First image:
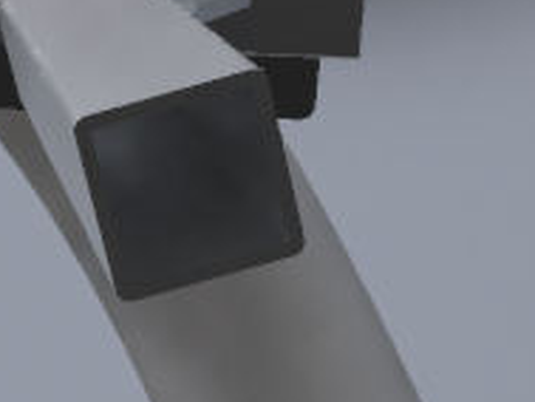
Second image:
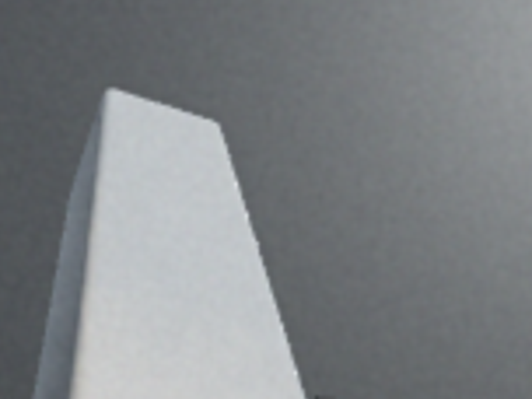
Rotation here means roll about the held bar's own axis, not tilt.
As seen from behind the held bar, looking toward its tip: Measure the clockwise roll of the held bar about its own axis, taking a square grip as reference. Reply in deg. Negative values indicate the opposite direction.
18
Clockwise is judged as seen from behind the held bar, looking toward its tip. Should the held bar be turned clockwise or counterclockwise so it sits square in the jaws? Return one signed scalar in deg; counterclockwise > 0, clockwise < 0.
18
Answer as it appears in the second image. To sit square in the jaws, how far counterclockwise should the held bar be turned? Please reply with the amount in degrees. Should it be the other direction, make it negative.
18
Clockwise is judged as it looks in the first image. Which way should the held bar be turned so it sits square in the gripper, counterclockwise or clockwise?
Clockwise
